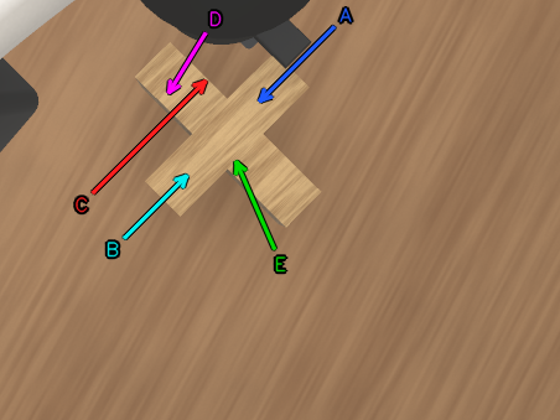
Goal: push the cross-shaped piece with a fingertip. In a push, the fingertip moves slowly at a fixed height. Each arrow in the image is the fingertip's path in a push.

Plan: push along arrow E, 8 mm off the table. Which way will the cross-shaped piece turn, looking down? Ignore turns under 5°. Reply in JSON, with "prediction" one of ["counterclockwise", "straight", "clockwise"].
{"prediction": "counterclockwise"}
